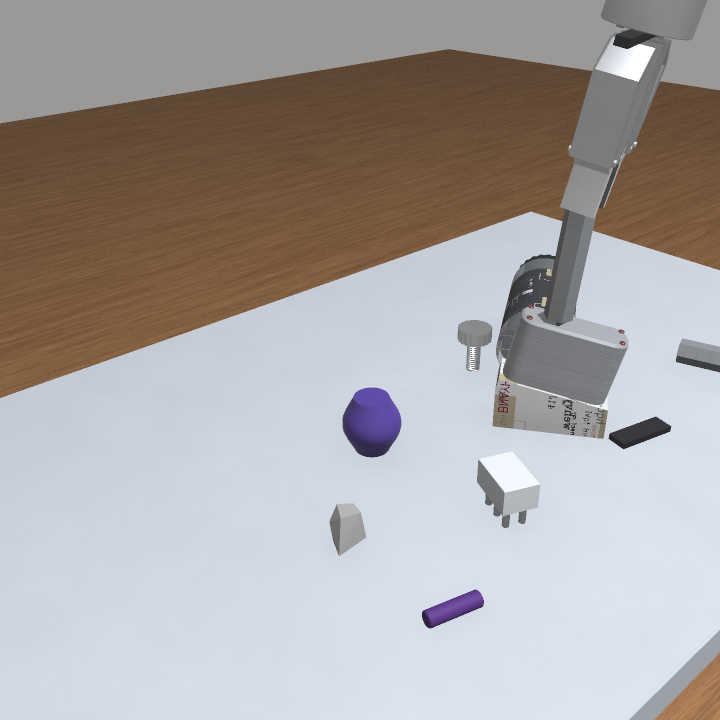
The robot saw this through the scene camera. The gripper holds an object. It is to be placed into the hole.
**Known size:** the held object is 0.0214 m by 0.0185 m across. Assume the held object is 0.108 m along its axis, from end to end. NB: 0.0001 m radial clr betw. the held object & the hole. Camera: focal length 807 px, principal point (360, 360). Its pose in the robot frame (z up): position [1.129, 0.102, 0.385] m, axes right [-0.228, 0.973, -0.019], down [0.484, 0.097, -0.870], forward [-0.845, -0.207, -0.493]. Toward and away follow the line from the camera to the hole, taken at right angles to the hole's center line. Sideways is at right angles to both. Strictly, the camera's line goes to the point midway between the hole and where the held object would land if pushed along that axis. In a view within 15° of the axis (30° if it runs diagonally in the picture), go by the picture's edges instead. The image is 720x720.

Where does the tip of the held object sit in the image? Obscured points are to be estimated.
(558, 316)

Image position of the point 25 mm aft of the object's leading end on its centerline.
(564, 285)

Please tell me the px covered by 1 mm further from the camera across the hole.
0.6

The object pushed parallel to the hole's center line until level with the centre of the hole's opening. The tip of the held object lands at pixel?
(556, 319)

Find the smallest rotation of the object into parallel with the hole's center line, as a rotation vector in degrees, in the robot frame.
[-7, 0, 0]

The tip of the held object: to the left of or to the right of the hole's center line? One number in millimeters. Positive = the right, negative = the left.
3.9

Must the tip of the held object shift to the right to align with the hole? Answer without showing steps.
no

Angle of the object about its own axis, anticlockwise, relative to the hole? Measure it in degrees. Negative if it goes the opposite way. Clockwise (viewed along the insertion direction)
-15

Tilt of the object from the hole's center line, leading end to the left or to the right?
right

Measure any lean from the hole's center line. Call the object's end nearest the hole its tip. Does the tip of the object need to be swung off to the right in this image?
No.

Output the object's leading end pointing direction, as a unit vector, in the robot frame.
[0.00, -0.09, -1.00]
